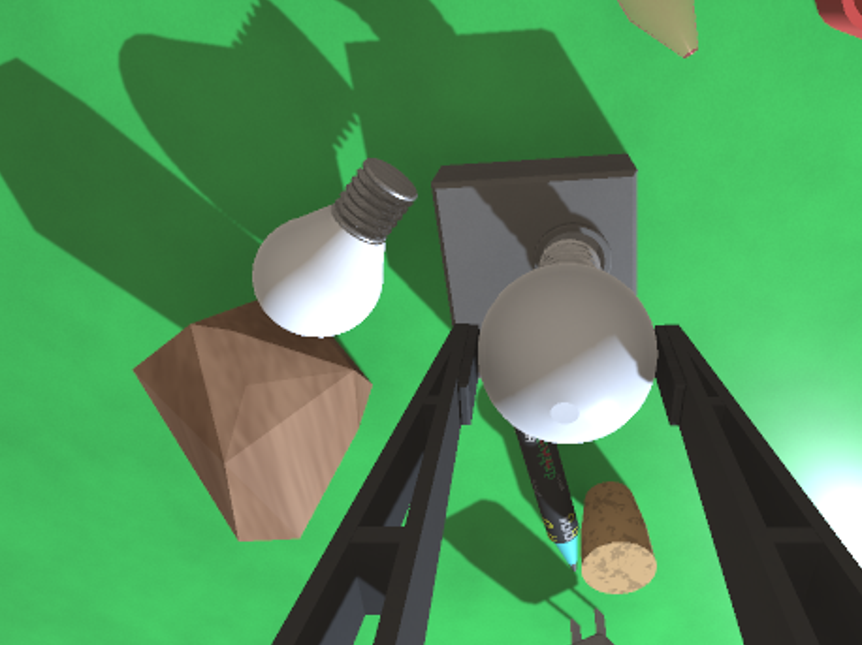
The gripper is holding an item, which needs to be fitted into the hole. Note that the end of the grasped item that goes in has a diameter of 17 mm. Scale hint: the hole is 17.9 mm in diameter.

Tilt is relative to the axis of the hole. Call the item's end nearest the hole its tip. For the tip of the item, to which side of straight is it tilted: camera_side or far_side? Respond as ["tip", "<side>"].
["tip", "camera_side"]
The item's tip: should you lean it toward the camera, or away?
away
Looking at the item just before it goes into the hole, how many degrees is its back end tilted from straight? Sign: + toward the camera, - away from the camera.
-5°
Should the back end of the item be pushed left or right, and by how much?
Right, 4°
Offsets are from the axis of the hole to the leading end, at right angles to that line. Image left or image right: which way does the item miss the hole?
Image left
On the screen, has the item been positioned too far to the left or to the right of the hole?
It has been positioned too far to the left.
